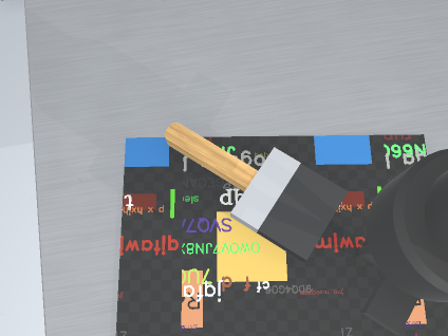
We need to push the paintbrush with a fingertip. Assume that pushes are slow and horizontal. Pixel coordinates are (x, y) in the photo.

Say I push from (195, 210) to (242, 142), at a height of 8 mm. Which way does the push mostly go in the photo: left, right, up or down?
up

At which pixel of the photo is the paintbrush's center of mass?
(263, 188)

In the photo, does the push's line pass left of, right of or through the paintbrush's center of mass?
Left of it

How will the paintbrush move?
It slides, and turns clockwise by about 30° (seen from above).
